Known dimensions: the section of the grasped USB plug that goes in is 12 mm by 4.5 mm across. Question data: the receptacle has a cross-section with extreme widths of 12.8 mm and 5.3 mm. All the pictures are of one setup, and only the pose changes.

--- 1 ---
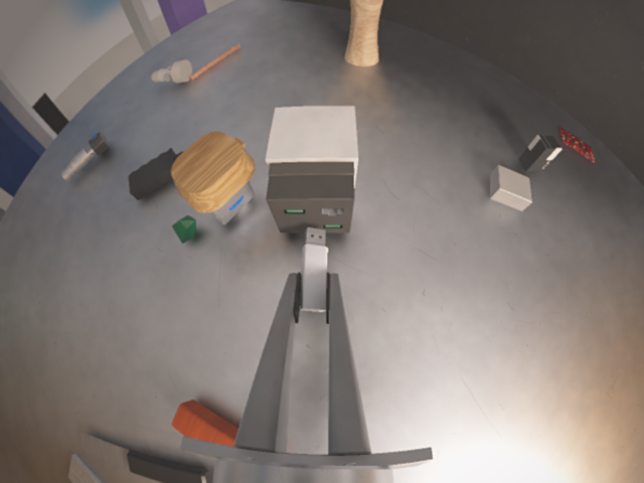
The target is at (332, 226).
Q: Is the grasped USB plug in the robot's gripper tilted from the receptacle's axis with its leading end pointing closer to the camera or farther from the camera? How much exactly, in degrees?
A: Farther, 1.8 degrees

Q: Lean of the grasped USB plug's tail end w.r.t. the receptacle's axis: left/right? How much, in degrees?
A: Left, 0.4 degrees

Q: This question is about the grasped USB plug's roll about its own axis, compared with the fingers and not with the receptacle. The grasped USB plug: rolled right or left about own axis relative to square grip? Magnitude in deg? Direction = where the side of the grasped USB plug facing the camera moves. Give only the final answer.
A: Right, 19.4 degrees

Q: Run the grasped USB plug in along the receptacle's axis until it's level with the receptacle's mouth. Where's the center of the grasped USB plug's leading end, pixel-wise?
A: (315, 223)

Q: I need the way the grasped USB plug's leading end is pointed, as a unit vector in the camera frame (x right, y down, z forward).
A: [0.01, -0.92, 0.38]

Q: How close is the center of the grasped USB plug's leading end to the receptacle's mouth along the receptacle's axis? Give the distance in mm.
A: 4 mm

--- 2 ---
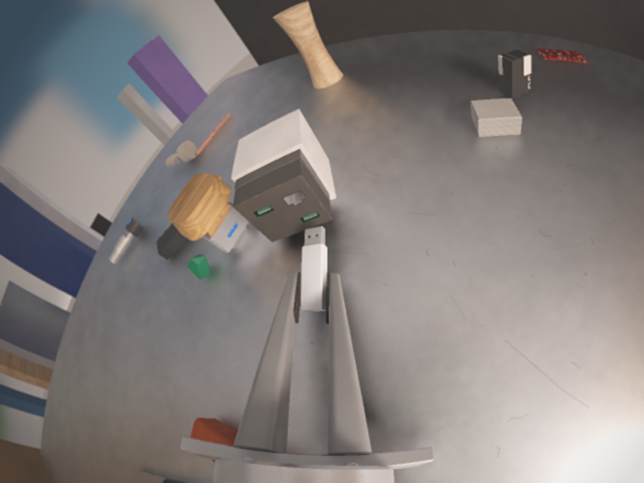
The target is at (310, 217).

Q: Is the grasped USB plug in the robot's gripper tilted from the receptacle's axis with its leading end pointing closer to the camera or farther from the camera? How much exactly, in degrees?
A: Closer, 13.5 degrees

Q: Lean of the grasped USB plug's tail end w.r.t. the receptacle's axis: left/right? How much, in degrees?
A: Left, 7.3 degrees

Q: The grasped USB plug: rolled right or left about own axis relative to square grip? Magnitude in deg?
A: Left, 22.9 degrees

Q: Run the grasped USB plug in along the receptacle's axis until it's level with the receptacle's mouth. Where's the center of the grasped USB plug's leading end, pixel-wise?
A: (313, 215)

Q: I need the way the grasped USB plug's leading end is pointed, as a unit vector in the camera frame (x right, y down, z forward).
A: [0.00, -0.94, 0.34]

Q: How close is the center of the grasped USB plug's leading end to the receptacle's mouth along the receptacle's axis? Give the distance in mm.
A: 12 mm

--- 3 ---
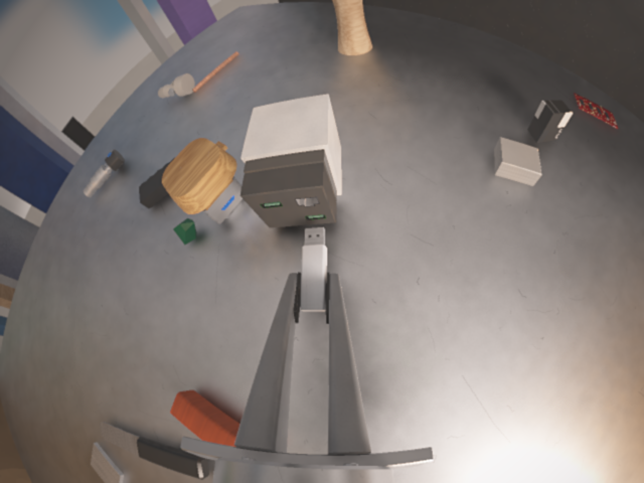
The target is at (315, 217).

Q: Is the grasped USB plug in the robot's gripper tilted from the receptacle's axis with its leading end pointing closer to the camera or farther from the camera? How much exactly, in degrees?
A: 0.0 degrees

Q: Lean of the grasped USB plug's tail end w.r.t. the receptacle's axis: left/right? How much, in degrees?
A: 0.0 degrees

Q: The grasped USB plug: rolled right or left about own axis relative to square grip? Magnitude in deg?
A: Left, 11.2 degrees

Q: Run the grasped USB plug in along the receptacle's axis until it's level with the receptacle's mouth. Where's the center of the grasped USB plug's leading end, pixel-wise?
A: (315, 216)

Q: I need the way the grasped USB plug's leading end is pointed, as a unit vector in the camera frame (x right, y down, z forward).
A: [0.00, -0.94, 0.34]

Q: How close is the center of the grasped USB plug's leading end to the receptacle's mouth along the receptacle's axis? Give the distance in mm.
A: 9 mm

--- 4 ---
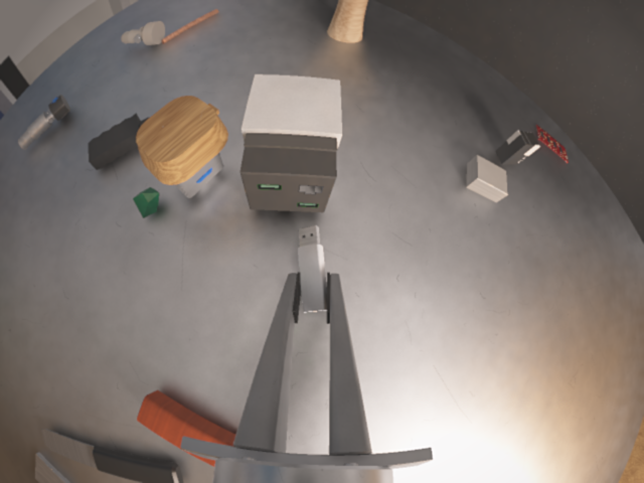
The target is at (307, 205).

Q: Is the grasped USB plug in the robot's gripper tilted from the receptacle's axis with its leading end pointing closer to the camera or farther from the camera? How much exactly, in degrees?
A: Closer, 0.7 degrees

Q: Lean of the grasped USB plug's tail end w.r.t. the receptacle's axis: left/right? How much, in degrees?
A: Right, 5.6 degrees

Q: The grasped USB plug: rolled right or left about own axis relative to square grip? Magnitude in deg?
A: Left, 19.1 degrees

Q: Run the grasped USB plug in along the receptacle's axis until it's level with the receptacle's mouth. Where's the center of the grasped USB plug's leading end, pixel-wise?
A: (308, 209)

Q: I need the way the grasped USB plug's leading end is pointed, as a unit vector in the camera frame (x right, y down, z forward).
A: [-0.11, -0.96, 0.25]

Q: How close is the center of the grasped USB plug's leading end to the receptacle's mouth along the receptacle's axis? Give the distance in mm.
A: 13 mm

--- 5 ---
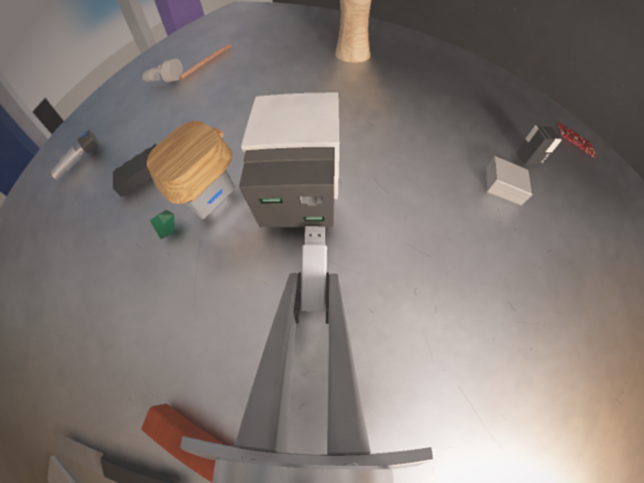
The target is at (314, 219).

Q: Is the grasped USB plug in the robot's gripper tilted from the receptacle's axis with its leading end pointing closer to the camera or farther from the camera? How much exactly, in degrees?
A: Closer, 9.4 degrees

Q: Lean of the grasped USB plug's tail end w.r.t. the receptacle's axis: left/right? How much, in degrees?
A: 0.0 degrees

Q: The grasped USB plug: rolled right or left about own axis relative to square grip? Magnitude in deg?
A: Left, 0.1 degrees

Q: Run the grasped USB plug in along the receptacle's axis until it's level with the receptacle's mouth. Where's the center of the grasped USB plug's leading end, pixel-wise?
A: (315, 222)

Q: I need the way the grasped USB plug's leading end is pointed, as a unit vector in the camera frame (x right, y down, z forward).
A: [0.01, -0.97, 0.23]

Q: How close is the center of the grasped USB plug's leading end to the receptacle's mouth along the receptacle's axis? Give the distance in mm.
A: 3 mm

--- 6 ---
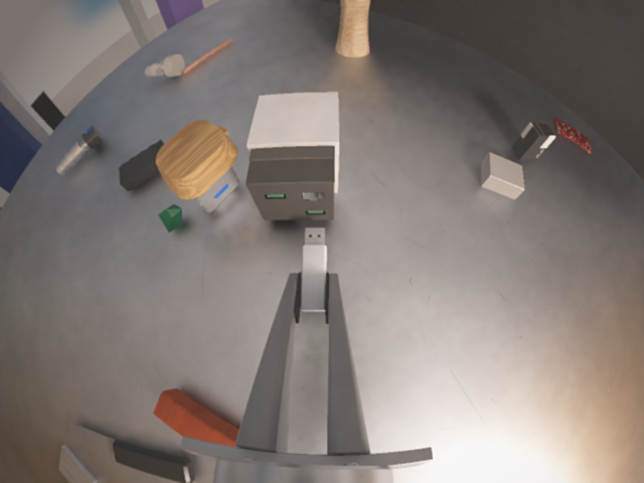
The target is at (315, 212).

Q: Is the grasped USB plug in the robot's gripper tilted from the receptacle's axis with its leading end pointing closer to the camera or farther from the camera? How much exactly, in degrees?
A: 0.0 degrees

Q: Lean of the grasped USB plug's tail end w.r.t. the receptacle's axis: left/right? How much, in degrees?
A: 0.0 degrees

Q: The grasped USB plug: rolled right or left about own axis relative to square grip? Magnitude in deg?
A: 0.0 degrees

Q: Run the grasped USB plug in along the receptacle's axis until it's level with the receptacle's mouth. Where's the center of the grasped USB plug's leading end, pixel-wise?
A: (315, 212)

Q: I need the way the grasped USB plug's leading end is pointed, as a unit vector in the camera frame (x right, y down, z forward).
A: [0.00, -0.94, 0.34]

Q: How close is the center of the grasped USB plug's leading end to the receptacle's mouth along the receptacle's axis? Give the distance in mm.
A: 12 mm

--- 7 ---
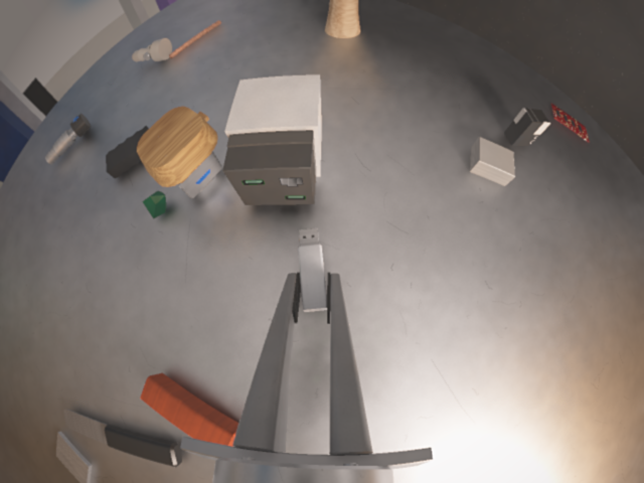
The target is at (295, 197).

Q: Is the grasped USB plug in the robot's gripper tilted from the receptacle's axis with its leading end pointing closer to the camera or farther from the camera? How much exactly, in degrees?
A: Farther, 8.1 degrees

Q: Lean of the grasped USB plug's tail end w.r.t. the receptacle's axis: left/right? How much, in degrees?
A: Right, 5.6 degrees

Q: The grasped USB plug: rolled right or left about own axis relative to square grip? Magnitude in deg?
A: Left, 0.4 degrees

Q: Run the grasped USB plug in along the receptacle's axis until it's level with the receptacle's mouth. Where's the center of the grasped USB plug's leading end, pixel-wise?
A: (309, 202)

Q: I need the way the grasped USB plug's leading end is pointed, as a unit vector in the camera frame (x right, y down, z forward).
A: [-0.11, -0.91, 0.39]

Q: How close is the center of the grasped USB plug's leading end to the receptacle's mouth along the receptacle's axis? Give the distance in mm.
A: 20 mm

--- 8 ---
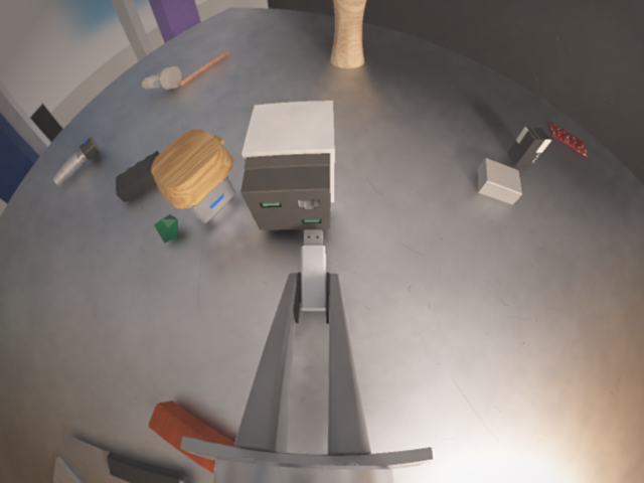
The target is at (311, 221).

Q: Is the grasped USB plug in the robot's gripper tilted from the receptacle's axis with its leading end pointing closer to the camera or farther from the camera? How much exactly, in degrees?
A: Farther, 3.5 degrees

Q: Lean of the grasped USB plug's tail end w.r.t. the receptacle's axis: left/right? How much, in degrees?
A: Right, 0.8 degrees

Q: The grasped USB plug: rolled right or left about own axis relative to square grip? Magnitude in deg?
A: Right, 3.5 degrees

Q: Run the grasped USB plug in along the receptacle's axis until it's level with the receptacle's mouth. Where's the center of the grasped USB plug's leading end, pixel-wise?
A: (313, 224)

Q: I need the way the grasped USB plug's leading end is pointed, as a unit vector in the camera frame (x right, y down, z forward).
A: [-0.03, -0.89, 0.45]

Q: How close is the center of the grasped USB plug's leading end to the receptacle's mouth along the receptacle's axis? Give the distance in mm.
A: 5 mm
